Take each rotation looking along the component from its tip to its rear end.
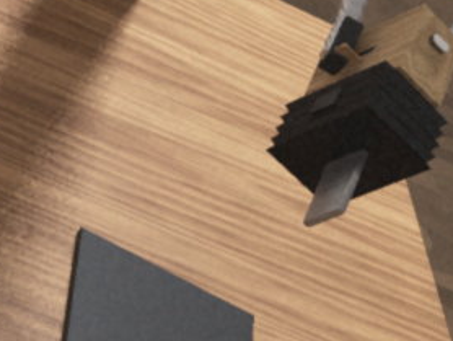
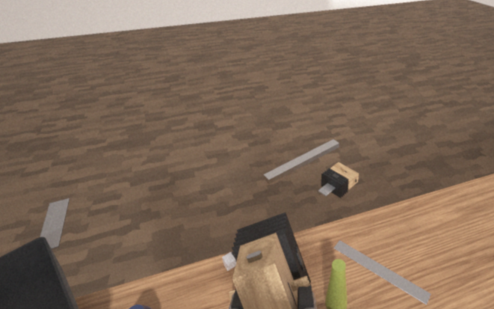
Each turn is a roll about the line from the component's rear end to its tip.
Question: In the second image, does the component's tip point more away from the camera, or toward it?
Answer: Away
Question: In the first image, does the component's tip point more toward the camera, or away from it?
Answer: Toward
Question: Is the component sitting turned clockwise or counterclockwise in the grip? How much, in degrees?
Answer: 20.2° clockwise
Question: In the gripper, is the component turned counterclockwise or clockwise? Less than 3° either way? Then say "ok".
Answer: Clockwise
